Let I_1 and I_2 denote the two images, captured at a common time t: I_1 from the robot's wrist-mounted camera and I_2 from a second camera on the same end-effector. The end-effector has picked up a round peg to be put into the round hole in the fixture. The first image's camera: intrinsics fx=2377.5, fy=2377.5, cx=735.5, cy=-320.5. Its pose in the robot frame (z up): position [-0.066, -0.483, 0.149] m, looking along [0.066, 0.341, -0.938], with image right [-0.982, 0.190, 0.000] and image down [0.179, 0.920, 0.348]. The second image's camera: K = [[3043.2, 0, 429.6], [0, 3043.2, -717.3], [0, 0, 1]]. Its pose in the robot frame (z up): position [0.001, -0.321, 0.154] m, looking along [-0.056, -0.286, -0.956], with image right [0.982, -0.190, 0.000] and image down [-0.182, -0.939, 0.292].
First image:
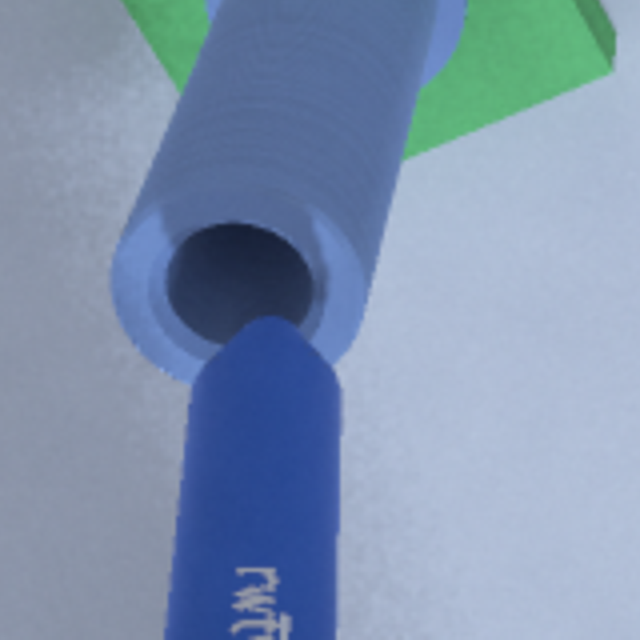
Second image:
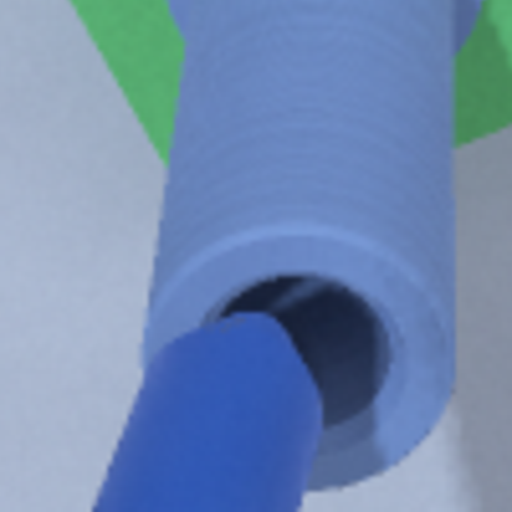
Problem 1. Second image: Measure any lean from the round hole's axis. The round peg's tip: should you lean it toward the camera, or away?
toward

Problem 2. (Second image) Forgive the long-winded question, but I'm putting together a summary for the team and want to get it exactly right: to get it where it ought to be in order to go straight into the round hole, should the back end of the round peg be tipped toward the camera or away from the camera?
Away

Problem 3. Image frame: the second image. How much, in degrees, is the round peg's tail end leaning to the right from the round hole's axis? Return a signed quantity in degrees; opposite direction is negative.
-8

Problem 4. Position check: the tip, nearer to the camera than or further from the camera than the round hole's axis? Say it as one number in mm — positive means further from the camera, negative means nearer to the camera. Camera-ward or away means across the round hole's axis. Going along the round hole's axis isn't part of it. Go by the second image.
-2.0

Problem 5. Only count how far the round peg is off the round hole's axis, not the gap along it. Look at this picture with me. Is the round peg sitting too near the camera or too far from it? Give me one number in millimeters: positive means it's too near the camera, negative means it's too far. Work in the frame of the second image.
+2.0 mm
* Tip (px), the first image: (269, 341)
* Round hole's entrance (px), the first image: (236, 294)
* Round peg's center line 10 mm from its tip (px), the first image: (262, 461)
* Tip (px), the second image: (252, 345)
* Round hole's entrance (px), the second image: (298, 365)
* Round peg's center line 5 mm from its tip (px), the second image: (231, 409)
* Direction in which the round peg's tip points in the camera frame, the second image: [0.14, -0.24, 0.96]
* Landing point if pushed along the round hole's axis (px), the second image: (254, 325)
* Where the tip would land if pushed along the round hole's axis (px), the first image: (274, 325)

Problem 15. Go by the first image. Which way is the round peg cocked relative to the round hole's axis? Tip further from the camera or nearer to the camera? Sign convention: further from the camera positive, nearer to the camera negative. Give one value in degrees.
-1

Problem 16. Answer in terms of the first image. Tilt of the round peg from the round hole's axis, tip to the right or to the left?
Left

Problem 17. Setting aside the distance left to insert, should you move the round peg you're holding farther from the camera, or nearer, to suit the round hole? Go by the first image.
Nearer

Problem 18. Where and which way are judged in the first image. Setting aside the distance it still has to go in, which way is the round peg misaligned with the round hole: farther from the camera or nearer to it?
Farther
